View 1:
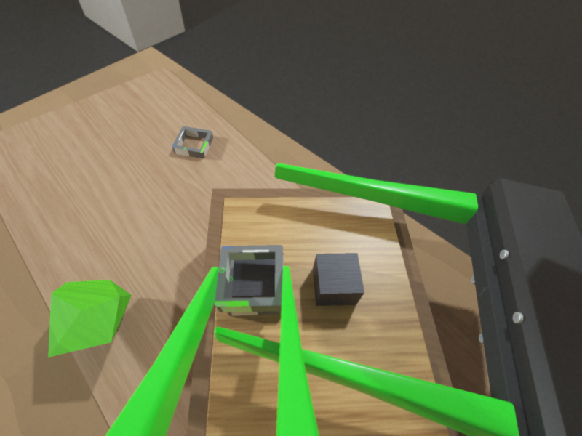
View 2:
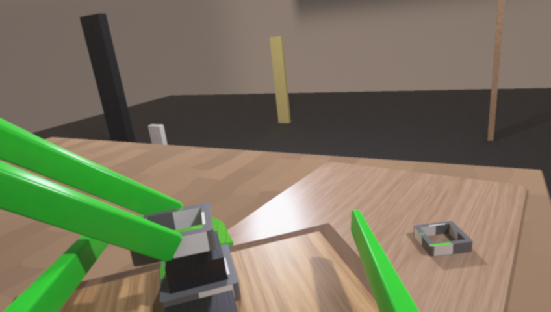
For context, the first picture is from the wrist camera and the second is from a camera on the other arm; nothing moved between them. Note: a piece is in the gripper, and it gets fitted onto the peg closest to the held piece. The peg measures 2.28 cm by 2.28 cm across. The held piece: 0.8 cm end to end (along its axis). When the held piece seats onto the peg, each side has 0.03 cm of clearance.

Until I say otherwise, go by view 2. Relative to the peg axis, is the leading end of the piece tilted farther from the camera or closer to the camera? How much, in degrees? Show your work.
Leading end at [176, 240]
10 mm back along its center line: [172, 218]
If it were straight, that would be at [172, 219]
The difference has a component of 0.7 px farther from the camera
At about 1.04 px/mm, that's 0.7 / 1.04 = 0.7 mm
Its upper end leans asin(0.7 / 10) = 4° that way, so its leading end points closer to the camera
Answer: 4° closer

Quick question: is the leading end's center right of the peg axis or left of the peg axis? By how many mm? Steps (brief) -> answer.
Leading end at [176, 240], peg at [193, 249]
Gap along the axis ≈ 5.0 mm
Pushed straight on, it lands at [179, 251]
Its miss has a component of 14.1 px left
Scale that way ≈ 2.49 px/mm
Offset = 14.1 / 2.49 = 5.7 mm
Answer: 5.7 mm left

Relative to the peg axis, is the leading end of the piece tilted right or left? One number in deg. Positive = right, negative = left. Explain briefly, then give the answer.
Leading end at [176, 240]
10 mm back along its center line: [172, 218]
If it were straight, that would be at [172, 219]
The difference has a component of 0.2 px right
At about 2.57 px/mm, that's 0.2 / 2.57 = 0.1 mm
Its upper end leans asin(0.1 / 10) = 1° that way, so its leading end points left
Answer: -1

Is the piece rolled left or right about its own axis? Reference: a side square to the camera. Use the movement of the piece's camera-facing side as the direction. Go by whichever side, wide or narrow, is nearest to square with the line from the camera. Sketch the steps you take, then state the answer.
Across its leading end, its midline runs from [138, 248] to [214, 233]
Square to the camera, that would run from [137, 250] to [213, 231]
So it's rolled about 6° left
Answer: left
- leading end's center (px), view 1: [252, 281]
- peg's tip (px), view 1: [255, 274]
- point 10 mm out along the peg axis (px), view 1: [254, 266]
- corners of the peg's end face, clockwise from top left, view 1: [234, 254], [276, 254], [277, 294], [231, 296]
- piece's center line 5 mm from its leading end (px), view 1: [251, 276]
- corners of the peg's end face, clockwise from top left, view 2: [165, 242], [216, 230], [223, 257], [165, 271]
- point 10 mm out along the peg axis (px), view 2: [188, 228]
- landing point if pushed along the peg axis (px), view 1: [252, 284]
